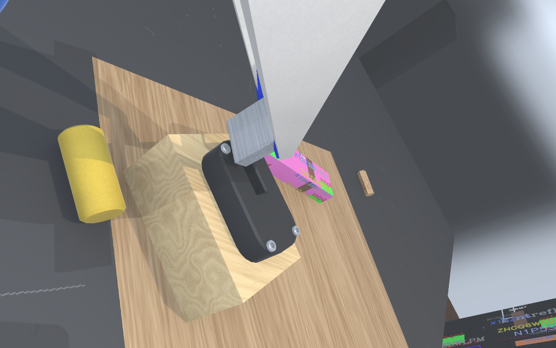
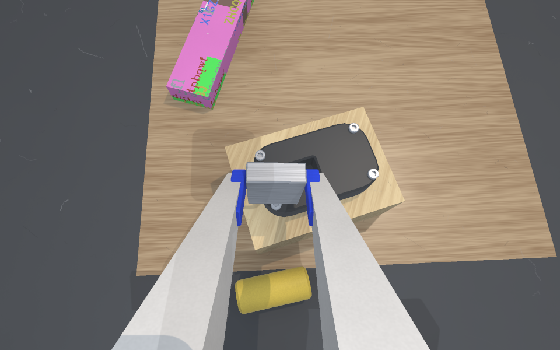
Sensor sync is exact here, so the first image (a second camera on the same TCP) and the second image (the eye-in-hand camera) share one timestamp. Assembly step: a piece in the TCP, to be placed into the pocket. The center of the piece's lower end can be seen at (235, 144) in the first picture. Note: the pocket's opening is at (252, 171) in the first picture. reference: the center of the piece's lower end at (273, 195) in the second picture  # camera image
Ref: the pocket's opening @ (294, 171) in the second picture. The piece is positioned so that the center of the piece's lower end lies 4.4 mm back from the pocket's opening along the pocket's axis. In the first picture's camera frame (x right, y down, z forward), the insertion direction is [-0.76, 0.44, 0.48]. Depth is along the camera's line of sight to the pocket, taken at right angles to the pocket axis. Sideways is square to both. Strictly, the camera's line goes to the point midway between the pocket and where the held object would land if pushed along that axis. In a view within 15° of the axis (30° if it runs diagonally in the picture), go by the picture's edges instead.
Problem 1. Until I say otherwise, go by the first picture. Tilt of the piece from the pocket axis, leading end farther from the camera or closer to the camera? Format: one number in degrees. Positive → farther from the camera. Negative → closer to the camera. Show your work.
If it were straight, the piece would be seen about 58° from end-on
It's seen about 59° from end-on
Its back end leans 59 - 58 = 1° farther from the camera, so its leading end points closer to the camera
=> -1
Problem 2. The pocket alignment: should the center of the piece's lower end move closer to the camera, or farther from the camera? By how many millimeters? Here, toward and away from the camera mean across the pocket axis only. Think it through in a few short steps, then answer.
The first picture: leading end at (235, 144), pocket at (252, 171)
The second picture: leading end at (273, 195), pocket at (294, 171)
Let g be the gap along the axis, d the offset away from the first picture's camera, and s the offset downward in the first picture
s ≈ -16.5 mm
In the first picture it looks 0.1 mm out along the axis: 0.84 g + 0.54 d + 0.03 s = 0.1
In the second picture it looks -7.8 mm across the axis (right is positive): -0.7 d + 0.71 s = -7.8
Solving: g = 4.3 mm, d = -5.6 mm
=> farther, 5.6 mm
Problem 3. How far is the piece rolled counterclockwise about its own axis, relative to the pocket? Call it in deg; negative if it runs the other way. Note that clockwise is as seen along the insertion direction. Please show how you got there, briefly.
Across its leading end, its midline runs from (231, 124) to (239, 164)
Matched to the pocket, that would run from (226, 123) to (244, 164)
So it's rolled about 18° clockwise
=> -18
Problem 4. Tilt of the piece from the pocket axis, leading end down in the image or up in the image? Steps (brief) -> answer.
Leading end at (235, 144)
20 mm back along its center line: (267, 125)
If it were straight, that would be at (265, 123)
The difference has a component of 2.8 px down in the image
At about 2.16 px/mm, that's 2.8 / 2.16 = 1.3 mm
Its back end leans asin(1.3 / 20) = 4° that way, so its leading end points up in the image
=> up
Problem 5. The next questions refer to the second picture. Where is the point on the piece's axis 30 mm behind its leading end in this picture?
(276, 174)
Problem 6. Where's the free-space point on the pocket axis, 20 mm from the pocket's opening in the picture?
(297, 158)
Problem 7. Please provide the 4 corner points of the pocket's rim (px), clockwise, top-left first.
(268, 170), (314, 156), (320, 173), (274, 187)
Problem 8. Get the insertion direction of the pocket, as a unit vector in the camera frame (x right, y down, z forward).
[-0.02, 0.29, 0.96]
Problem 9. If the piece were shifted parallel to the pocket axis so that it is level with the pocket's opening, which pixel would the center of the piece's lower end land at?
(273, 197)
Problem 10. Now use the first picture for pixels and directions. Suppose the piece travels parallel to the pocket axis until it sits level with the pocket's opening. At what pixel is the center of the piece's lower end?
(229, 148)
